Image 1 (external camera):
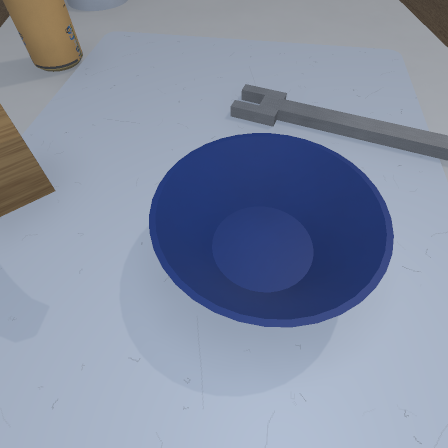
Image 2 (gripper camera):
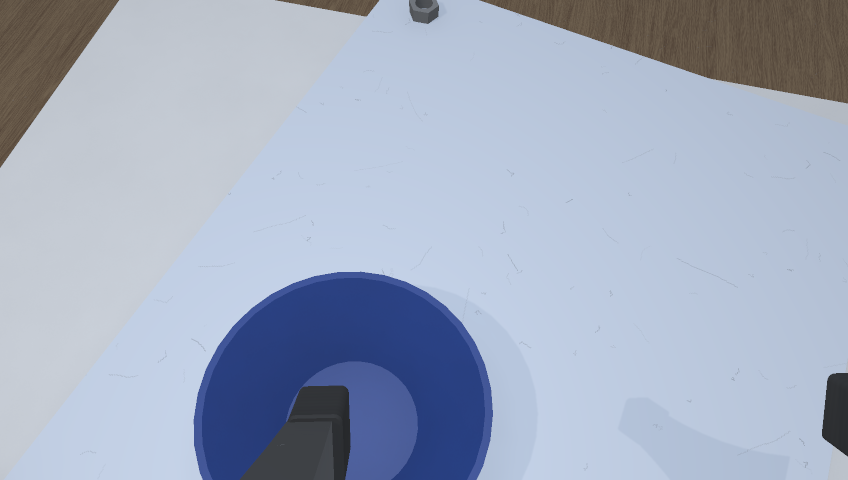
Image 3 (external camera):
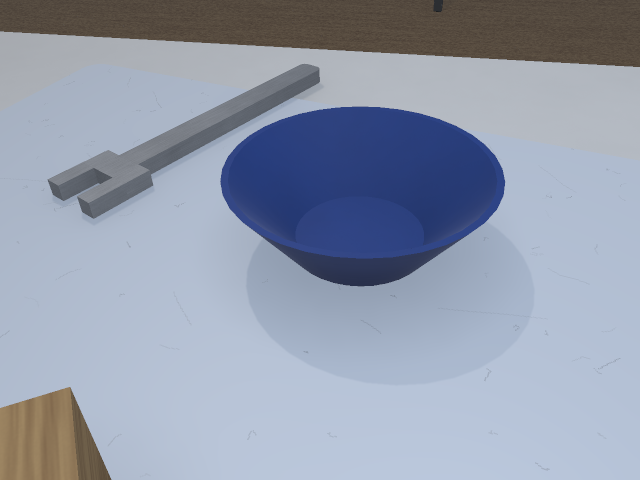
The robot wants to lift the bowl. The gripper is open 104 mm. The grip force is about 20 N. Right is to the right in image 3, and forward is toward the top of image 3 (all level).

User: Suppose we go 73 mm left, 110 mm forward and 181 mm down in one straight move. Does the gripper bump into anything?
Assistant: Yes
